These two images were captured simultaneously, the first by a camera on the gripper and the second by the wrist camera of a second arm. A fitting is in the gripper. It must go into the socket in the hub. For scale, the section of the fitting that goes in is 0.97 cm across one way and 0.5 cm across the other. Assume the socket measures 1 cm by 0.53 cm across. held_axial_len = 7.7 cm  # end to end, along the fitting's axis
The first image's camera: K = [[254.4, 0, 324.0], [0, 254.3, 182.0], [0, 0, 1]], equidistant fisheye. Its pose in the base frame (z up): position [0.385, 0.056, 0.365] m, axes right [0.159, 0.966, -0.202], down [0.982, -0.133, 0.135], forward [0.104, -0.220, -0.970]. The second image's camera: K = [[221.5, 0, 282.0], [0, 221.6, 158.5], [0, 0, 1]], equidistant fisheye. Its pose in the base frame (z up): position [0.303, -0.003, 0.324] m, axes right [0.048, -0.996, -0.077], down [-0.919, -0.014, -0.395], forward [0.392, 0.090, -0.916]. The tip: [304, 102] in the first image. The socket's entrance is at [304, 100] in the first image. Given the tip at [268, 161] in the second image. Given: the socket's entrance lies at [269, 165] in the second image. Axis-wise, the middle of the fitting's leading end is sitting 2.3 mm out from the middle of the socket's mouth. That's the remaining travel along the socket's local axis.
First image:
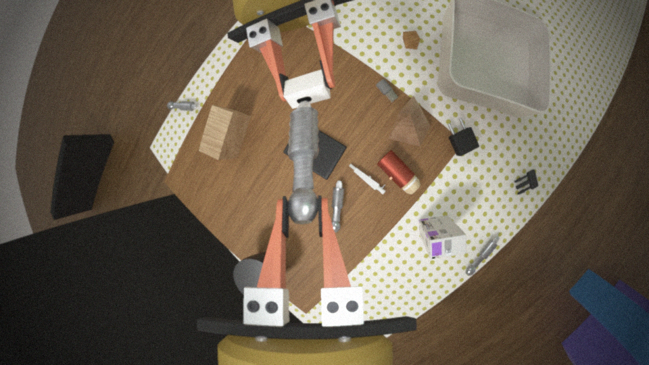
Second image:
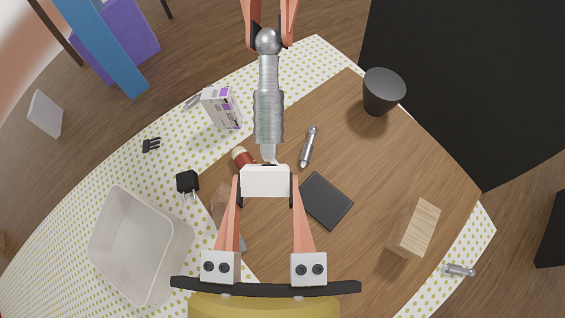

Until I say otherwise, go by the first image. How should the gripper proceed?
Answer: It's lined up and straight, so slide it straight in.
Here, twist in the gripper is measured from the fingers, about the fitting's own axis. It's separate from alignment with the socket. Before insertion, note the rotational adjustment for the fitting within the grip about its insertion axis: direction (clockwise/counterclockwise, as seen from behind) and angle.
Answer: Clockwise, 20°
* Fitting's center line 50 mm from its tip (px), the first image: [303, 172]
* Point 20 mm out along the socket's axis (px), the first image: [303, 124]
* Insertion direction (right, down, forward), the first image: [-0.03, -0.91, 0.42]
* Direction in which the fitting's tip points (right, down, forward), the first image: [-0.03, -0.90, 0.42]
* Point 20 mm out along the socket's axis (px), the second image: [268, 129]
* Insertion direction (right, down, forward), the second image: [0.00, 0.99, 0.15]
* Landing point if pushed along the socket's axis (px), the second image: [268, 165]
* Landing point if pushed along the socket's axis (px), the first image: [304, 100]
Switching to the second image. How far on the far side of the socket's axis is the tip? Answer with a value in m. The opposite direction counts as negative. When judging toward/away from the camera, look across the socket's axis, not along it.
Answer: 0.0001
